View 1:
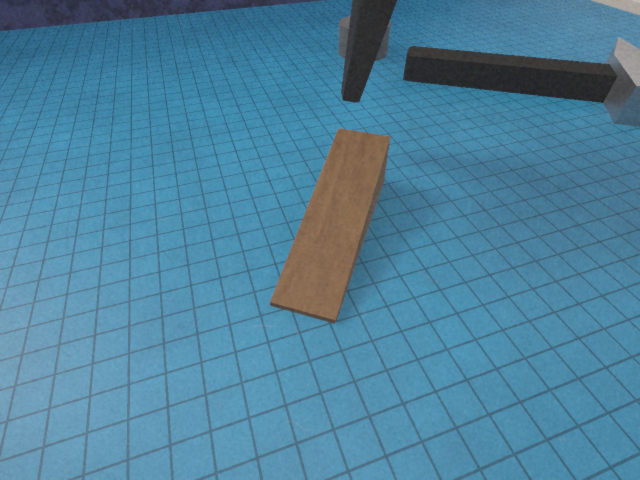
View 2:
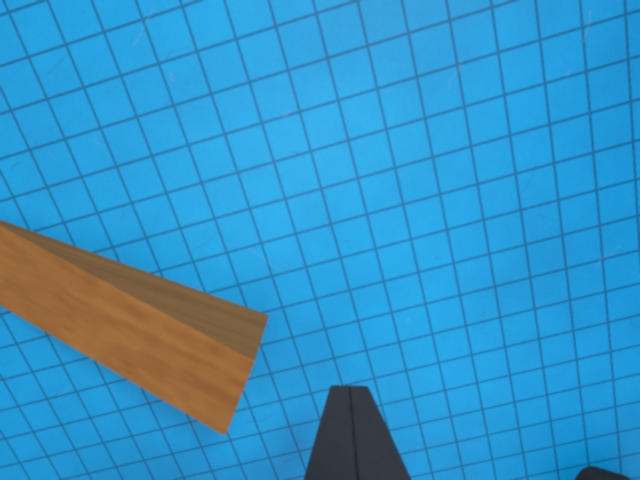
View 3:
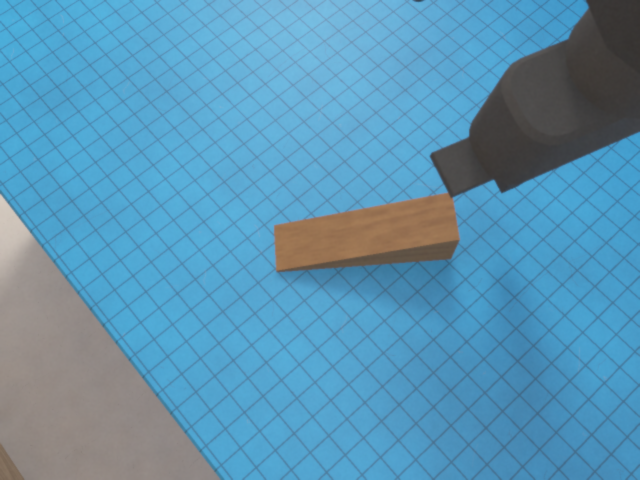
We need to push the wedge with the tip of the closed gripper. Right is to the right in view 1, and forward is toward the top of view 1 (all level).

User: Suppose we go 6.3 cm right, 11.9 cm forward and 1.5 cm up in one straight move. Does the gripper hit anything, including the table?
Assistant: No.
